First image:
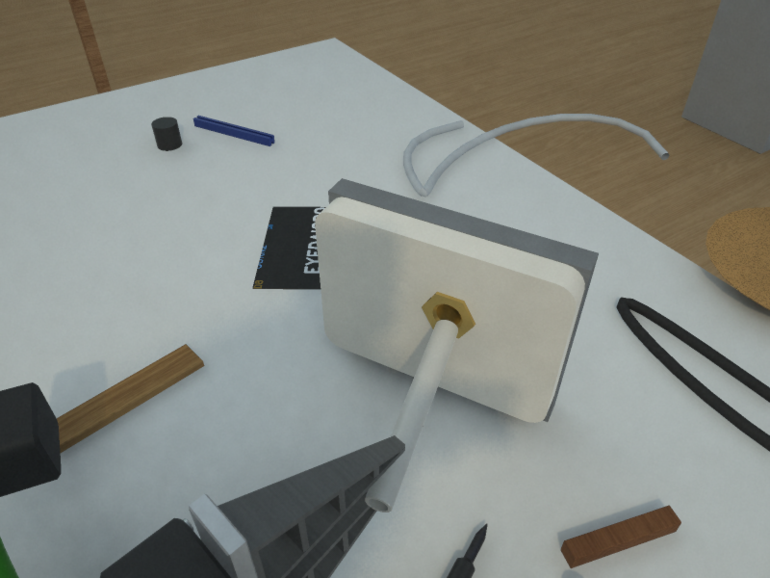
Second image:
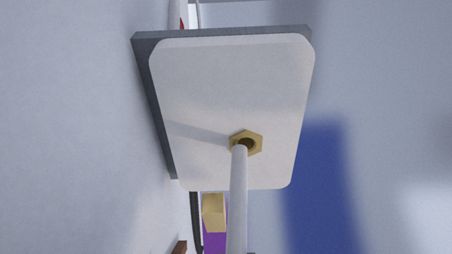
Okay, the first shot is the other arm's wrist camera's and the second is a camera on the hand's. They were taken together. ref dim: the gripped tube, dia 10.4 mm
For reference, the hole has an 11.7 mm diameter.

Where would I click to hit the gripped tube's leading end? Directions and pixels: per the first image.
[446, 328]
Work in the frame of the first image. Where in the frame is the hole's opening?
[447, 316]
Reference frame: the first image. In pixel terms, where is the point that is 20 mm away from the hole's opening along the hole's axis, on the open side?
[428, 346]
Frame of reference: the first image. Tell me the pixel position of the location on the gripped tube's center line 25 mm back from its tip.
[429, 371]
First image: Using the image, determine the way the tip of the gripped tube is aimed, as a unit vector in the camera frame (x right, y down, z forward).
[0.34, -0.68, 0.65]
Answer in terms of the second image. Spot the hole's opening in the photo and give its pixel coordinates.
[245, 145]
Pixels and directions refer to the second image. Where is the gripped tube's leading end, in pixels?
[239, 149]
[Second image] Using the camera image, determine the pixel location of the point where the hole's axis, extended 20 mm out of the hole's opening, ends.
[248, 168]
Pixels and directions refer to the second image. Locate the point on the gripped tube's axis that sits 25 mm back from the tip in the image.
[238, 182]
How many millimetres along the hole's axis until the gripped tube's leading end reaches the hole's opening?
2.5 mm
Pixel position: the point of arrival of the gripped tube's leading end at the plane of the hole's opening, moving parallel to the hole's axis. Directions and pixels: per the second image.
[239, 146]
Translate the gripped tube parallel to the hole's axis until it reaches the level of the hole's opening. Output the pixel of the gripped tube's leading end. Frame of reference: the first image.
[449, 324]
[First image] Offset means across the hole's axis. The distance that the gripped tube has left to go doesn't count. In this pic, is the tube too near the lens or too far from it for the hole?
Too far
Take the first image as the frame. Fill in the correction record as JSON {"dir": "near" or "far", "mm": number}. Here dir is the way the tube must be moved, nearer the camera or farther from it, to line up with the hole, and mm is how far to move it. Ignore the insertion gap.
{"dir": "near", "mm": 3.6}
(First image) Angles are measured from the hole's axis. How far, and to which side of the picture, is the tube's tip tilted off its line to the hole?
8° to the left
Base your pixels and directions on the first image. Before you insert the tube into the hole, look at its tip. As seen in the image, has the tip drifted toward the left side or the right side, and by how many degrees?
The left side, 8 degrees
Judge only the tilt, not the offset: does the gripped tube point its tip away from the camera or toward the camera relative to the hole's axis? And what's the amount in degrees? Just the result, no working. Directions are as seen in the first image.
toward, 2°
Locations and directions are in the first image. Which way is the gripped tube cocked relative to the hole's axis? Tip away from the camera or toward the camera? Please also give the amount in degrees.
toward, 2°
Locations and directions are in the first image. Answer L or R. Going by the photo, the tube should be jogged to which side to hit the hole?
L
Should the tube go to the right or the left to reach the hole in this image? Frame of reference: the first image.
The left
